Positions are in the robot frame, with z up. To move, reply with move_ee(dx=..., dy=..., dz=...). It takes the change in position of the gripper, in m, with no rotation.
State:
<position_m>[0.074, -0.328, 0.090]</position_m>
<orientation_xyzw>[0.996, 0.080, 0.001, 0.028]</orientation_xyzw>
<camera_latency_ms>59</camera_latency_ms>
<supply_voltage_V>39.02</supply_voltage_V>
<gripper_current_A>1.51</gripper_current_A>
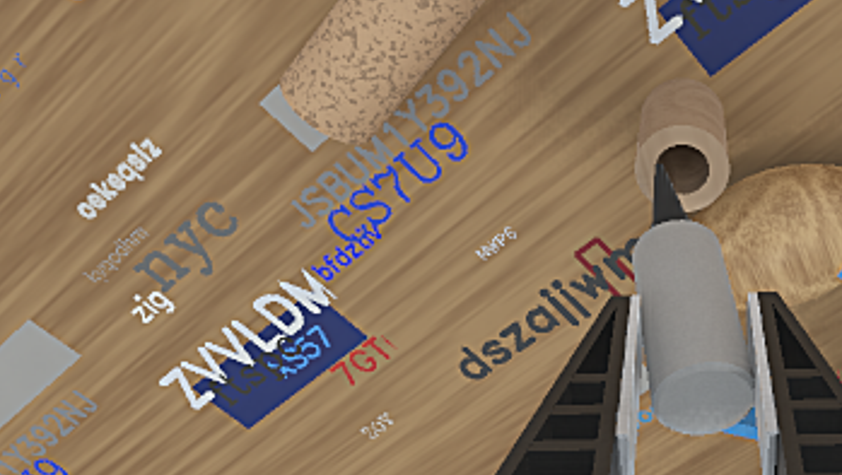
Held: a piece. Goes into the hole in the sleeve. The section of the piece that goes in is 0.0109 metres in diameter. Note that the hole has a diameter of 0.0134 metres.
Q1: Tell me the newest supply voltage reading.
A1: 39.02 V
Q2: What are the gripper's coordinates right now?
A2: [0.074, -0.328, 0.090]
